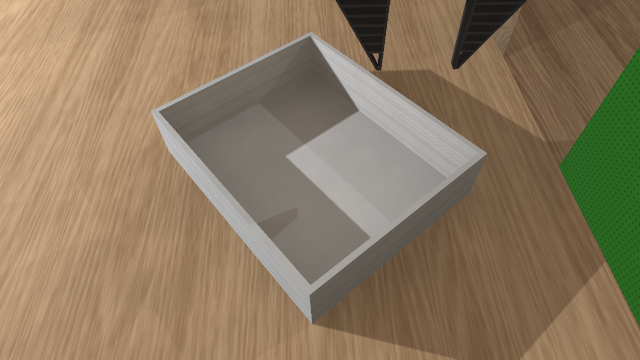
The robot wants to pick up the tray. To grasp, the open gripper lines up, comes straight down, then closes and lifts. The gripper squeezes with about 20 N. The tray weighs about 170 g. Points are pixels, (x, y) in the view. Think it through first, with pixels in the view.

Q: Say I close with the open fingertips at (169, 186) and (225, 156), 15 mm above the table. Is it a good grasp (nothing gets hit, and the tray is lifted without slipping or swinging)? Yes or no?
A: Way in: clear.
The fingers overlap it by 29 mm from their tips.
Width at the pads: 3 mm
Once gripped, the pads press on it head-on.
Weight: about 170 g
Center of mass: (311, 159), 86 mm horizontally from the middle of where it's gripped
The pads can hold that.
Answer: Yes
